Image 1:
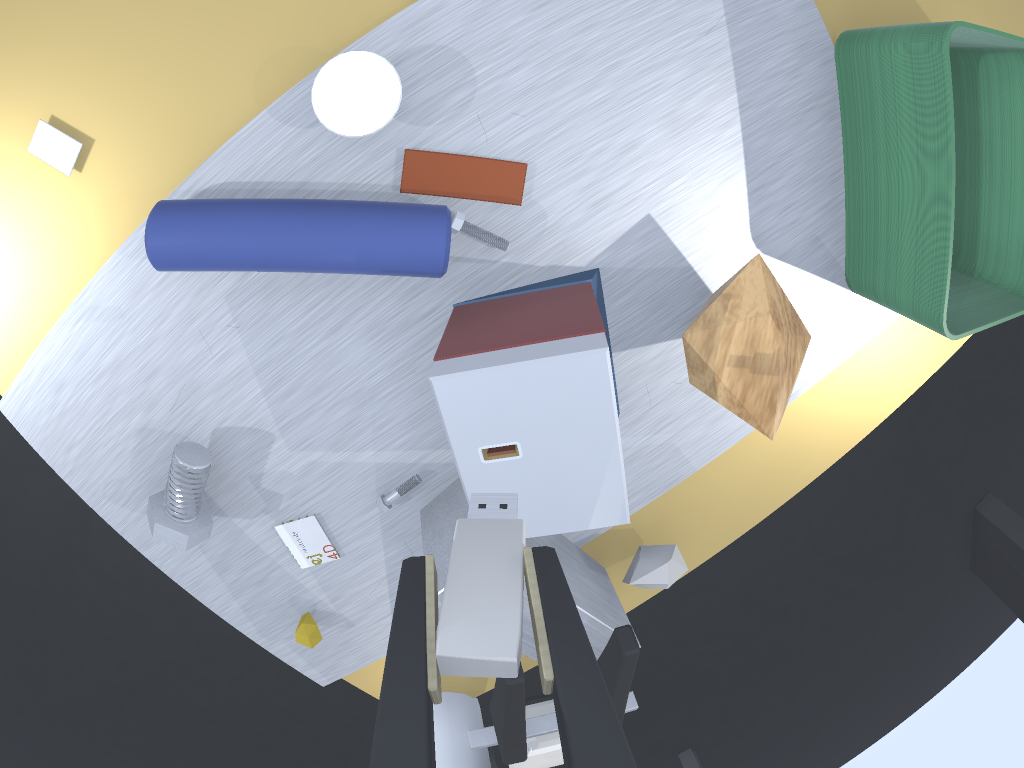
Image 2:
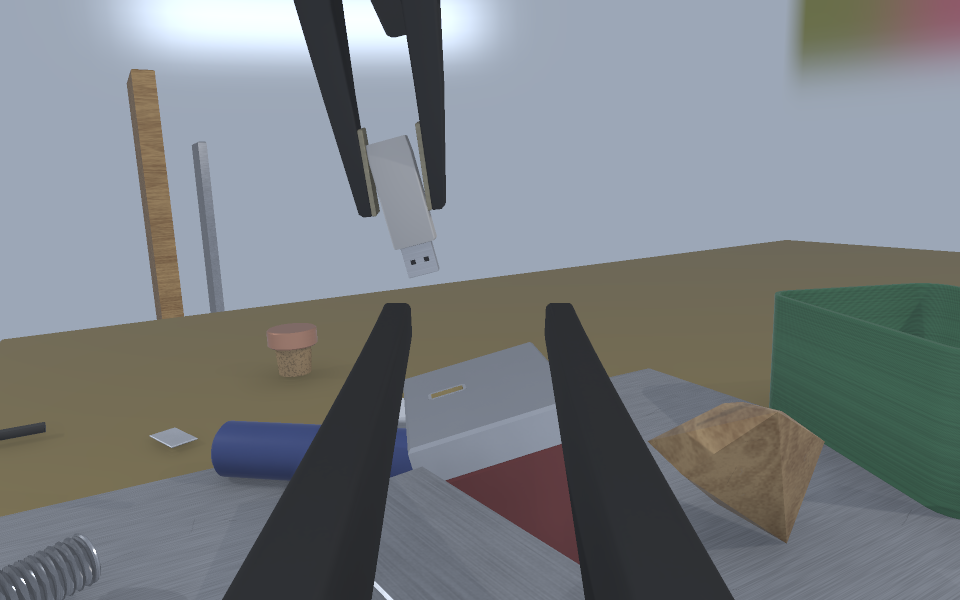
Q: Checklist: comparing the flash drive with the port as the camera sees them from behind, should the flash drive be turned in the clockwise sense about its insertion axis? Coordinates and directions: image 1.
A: No
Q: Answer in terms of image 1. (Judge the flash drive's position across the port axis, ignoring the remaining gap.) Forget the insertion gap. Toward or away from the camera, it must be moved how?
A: Away from the camera
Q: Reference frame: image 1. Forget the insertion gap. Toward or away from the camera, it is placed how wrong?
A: Too much toward the camera
